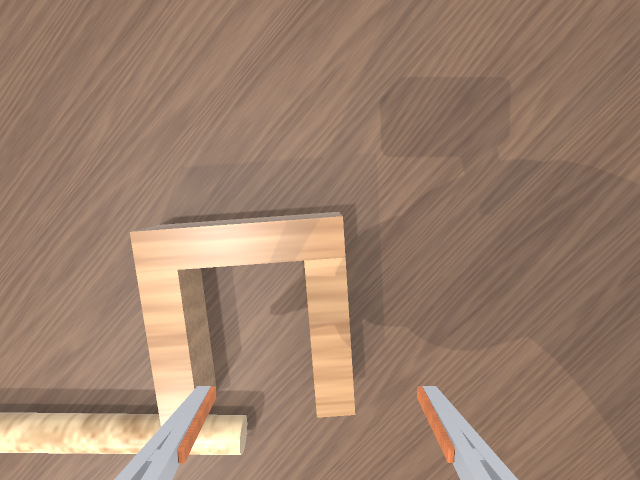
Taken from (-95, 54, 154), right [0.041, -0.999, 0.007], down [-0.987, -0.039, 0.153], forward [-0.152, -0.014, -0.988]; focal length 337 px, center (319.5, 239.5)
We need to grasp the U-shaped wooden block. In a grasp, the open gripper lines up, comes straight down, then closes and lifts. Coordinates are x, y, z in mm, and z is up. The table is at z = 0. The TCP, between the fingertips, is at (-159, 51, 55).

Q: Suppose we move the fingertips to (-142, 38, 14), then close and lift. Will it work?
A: Yes.

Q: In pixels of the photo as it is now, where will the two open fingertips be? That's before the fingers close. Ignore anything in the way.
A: (274, 300) and (422, 300)

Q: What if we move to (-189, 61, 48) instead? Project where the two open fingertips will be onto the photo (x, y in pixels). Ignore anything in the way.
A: (194, 457) and (377, 456)

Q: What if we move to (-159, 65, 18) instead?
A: (209, 339) and (359, 339)

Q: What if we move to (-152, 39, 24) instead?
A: (270, 331) and (427, 331)

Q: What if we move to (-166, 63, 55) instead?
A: (178, 408) and (378, 408)
